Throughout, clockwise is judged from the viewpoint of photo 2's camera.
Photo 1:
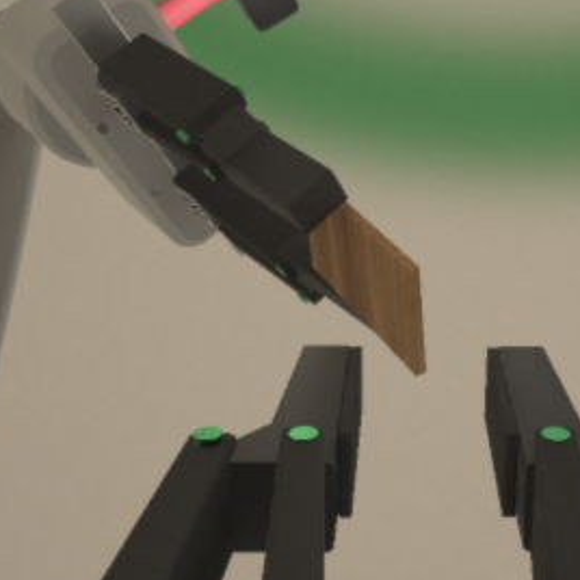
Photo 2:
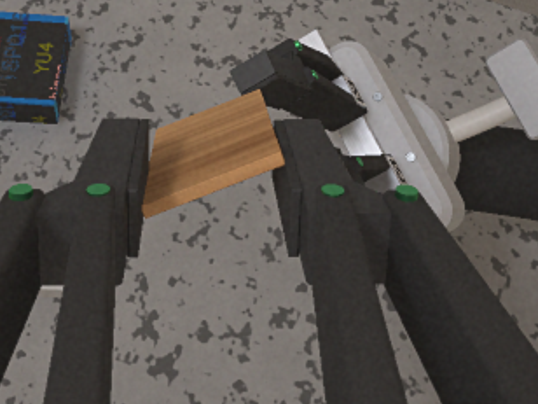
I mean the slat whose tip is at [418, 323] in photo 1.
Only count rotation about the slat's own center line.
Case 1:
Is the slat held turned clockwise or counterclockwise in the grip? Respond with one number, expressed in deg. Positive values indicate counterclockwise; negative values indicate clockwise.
22.4
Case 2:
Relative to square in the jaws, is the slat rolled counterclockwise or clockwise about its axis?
counterclockwise
